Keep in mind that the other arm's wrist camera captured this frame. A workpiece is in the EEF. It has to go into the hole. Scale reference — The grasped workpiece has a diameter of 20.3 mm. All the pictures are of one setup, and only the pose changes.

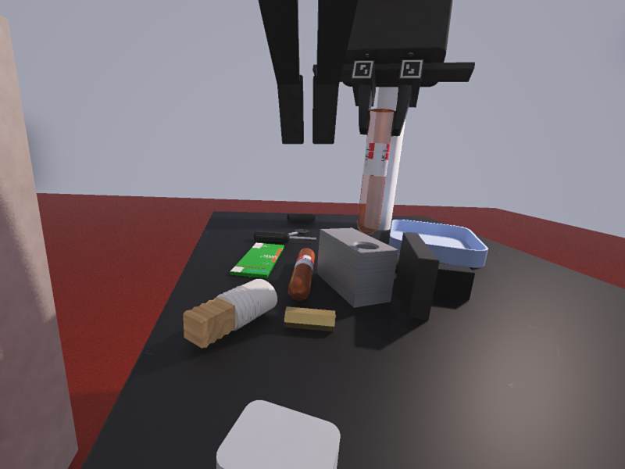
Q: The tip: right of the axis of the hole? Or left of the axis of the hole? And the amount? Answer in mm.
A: left, 0.1 mm
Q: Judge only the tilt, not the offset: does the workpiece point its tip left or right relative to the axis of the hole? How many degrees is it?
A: 0 degrees
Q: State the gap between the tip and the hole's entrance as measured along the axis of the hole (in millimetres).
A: 11.2 mm

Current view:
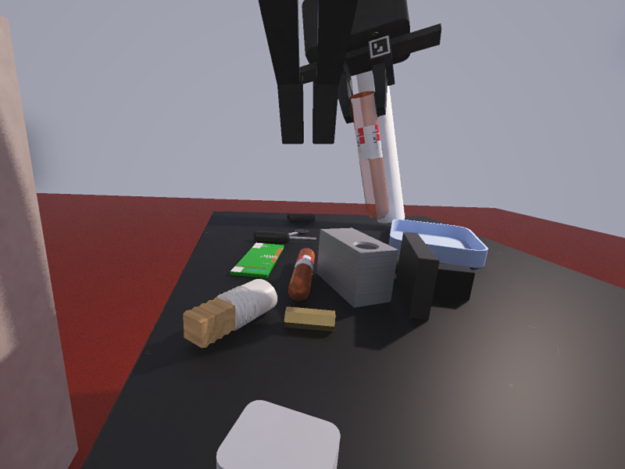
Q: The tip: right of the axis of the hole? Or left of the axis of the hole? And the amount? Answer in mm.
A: right, 9.0 mm
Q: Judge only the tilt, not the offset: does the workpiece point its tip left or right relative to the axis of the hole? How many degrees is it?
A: right, 15 degrees
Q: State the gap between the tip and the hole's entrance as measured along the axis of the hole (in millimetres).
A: 26.5 mm

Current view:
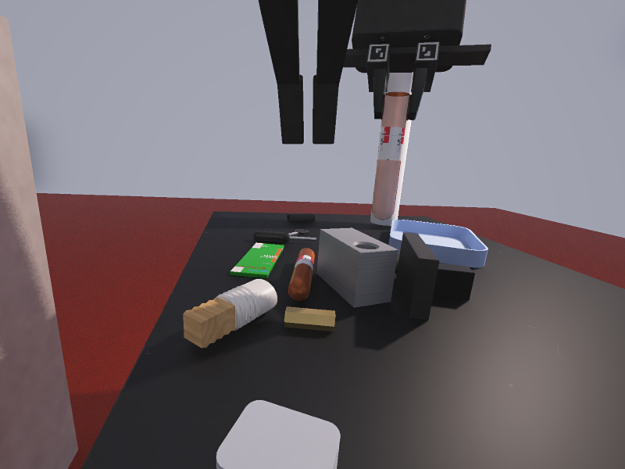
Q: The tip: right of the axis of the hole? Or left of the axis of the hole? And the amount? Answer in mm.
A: right, 11.5 mm
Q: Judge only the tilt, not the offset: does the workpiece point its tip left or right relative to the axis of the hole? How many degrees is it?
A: 0 degrees
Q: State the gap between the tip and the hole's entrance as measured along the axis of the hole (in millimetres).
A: 25.1 mm

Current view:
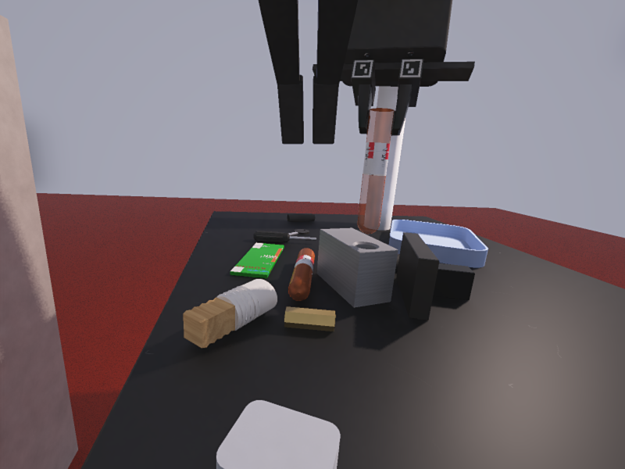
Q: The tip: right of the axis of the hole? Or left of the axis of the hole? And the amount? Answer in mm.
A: 0.0 mm
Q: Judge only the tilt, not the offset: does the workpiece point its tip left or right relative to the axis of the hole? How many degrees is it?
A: 0 degrees
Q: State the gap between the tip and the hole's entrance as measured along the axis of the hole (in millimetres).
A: 11.7 mm

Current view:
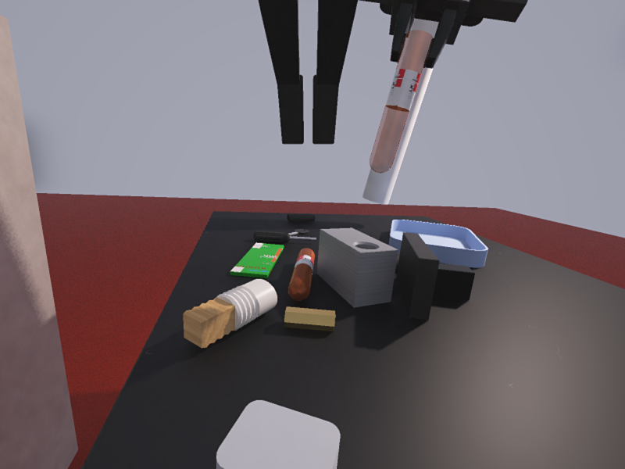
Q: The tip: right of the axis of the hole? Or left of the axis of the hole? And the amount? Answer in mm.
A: right, 2.8 mm
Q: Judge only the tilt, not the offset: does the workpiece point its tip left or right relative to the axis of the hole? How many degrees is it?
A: left, 10 degrees
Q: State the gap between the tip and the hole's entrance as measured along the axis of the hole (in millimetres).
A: 67.7 mm

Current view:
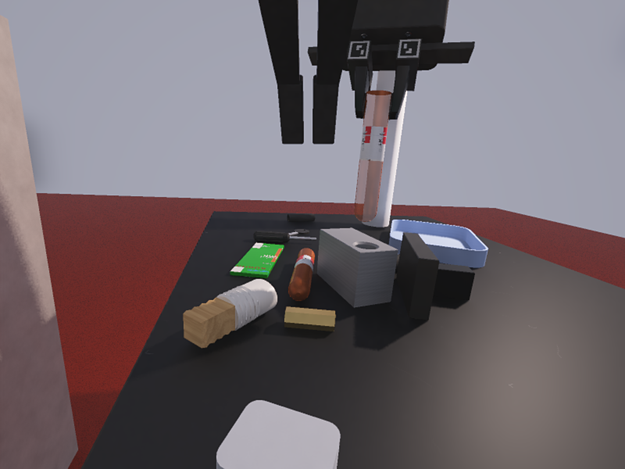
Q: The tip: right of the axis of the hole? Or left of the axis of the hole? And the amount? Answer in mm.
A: left, 4.0 mm
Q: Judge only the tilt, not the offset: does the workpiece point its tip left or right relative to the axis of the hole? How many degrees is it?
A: 0 degrees
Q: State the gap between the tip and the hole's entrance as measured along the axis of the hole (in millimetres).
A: 23.7 mm

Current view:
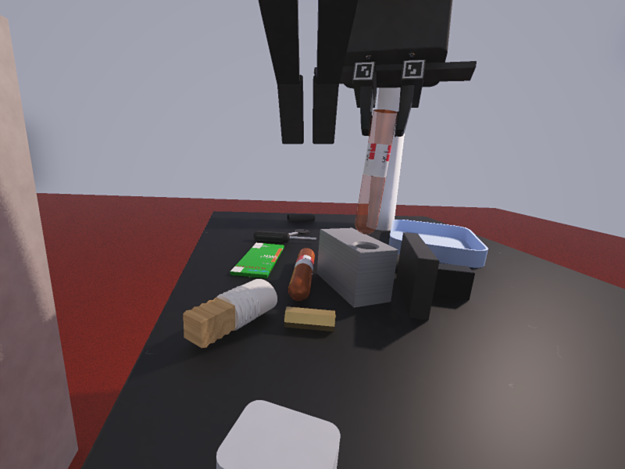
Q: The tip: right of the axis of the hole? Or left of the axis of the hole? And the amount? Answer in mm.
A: left, 2.7 mm
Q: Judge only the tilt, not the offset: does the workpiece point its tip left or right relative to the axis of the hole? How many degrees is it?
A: left, 3 degrees
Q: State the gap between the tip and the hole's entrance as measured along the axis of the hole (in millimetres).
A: 10.8 mm

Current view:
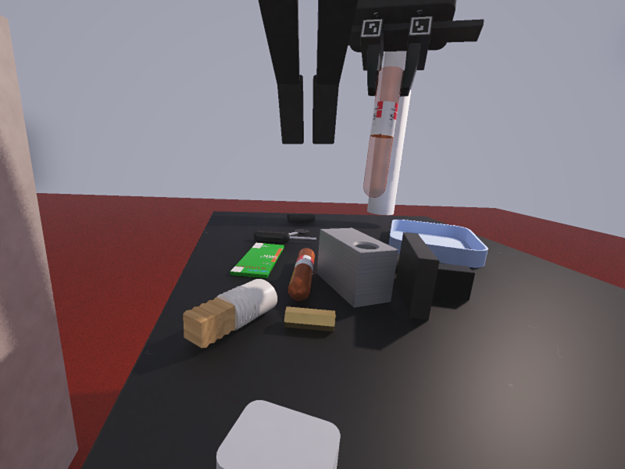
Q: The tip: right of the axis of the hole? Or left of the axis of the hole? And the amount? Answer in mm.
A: right, 1.1 mm
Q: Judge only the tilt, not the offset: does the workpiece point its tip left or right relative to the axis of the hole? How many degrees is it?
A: left, 1 degree
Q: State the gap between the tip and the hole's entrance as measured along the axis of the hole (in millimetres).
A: 44.9 mm
